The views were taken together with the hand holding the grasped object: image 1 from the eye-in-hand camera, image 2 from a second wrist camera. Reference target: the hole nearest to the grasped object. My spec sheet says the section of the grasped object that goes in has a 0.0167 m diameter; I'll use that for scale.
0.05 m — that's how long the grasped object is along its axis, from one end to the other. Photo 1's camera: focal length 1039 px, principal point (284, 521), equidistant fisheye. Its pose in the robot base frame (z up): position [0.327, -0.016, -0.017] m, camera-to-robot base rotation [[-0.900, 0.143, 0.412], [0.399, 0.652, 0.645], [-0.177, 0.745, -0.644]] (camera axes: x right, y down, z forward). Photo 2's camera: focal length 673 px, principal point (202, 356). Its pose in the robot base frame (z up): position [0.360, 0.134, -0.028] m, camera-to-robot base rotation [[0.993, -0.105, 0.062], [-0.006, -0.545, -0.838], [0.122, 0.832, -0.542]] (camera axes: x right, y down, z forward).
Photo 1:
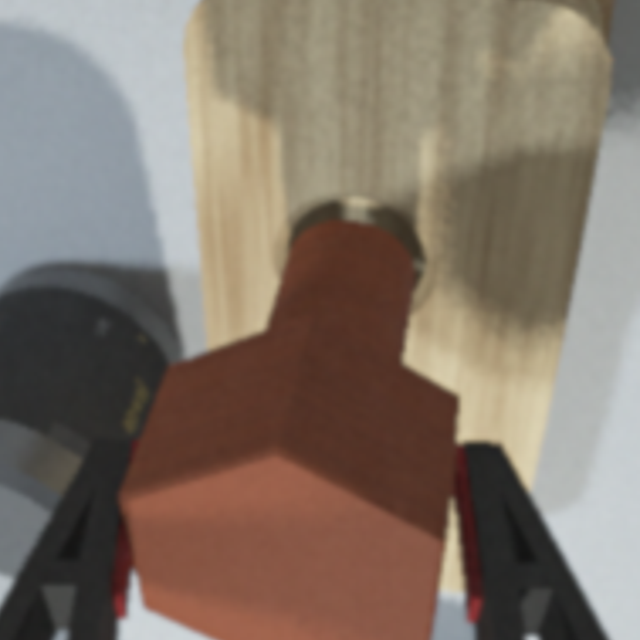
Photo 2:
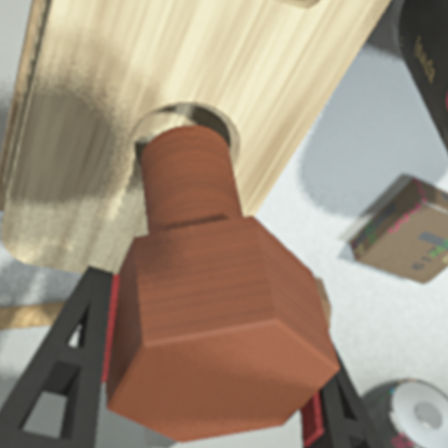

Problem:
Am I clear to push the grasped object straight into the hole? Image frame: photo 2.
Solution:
Yes. It's lined up and straight, so slide it straight in.
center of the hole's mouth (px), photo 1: (354, 264)
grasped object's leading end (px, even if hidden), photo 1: (351, 269)
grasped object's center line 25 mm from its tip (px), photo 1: (322, 398)
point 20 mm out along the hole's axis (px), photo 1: (332, 361)
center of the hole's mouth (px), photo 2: (183, 151)
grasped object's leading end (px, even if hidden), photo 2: (185, 158)
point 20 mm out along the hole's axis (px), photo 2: (195, 229)
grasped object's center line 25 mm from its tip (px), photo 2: (201, 259)
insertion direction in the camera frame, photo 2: [-0.12, -0.83, 0.54]
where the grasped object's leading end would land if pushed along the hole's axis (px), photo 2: (184, 152)
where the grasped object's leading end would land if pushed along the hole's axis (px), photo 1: (352, 262)
